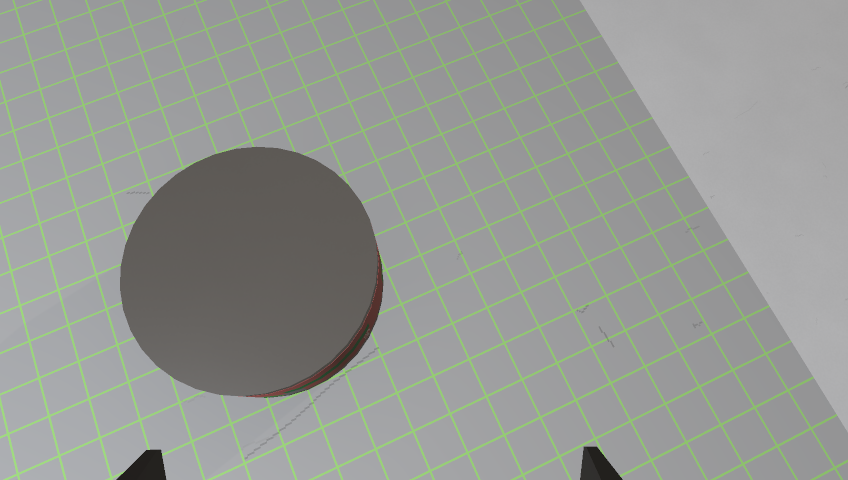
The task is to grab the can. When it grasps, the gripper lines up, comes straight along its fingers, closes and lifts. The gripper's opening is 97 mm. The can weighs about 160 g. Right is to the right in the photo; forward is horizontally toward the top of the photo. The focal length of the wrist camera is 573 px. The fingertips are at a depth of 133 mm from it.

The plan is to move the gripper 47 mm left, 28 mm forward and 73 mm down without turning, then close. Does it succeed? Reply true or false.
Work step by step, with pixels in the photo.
Open fingertips: [127, 363] and [392, 362]
Their height above the table: 6 mm
Way in: clear.
The fingers overlap it by 29 mm from their tips.
They meet a corner or a slope.
That's too steep for friction to hold.
Answer: false

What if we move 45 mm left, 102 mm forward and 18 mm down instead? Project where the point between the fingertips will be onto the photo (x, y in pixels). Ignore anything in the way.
[241, 109]

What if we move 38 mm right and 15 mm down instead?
[523, 459]

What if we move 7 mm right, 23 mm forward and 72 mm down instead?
[408, 379]

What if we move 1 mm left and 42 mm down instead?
[381, 451]

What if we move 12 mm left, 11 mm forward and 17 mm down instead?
[336, 416]

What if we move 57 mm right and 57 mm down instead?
[559, 447]

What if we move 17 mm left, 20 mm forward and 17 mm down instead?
[315, 380]
